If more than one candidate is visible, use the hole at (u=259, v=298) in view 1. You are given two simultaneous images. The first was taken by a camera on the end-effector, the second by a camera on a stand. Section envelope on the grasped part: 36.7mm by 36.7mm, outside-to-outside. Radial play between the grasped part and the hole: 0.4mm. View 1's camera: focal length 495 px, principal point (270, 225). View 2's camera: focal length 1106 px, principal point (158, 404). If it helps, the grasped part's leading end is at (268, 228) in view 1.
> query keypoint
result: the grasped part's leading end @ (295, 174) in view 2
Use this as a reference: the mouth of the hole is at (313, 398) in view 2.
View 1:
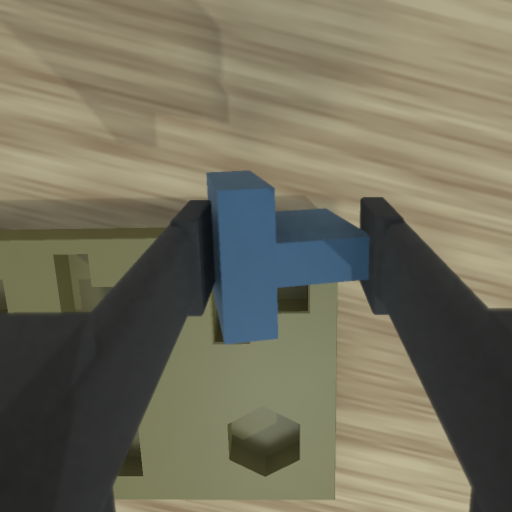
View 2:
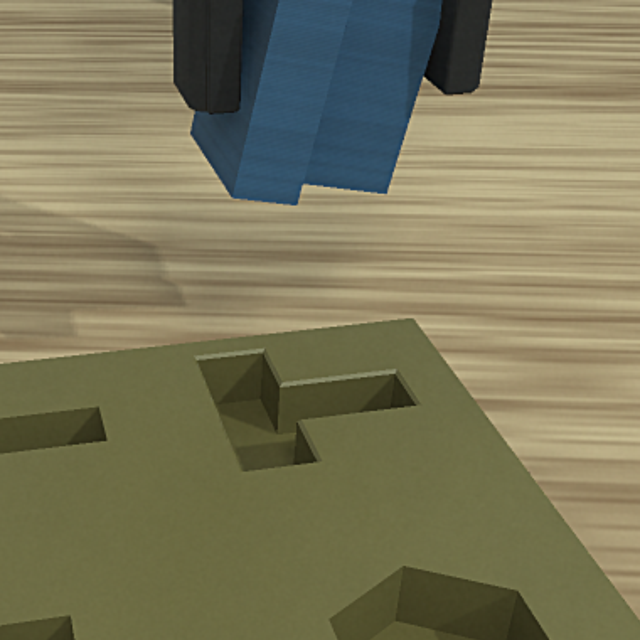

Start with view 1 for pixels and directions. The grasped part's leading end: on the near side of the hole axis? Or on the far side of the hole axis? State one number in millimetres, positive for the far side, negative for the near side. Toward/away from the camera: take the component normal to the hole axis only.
-36

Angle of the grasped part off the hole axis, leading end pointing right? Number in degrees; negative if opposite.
-12

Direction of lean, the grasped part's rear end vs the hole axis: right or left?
right

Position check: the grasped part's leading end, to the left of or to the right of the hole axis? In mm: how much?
0 mm

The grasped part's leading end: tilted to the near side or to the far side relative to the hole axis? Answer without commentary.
far side
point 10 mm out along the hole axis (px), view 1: (258, 309)
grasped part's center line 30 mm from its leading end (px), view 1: (290, 254)
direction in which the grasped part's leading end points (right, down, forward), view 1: [-0.19, -0.21, 0.96]
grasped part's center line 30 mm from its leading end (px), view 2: (334, 24)
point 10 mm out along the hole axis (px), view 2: (316, 354)
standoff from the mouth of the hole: 30 mm
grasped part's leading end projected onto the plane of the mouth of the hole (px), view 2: (287, 304)
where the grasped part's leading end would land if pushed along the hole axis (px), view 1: (271, 207)

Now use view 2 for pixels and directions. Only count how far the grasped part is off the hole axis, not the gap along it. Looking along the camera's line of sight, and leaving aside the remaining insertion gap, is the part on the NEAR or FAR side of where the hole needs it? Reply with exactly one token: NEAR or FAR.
FAR
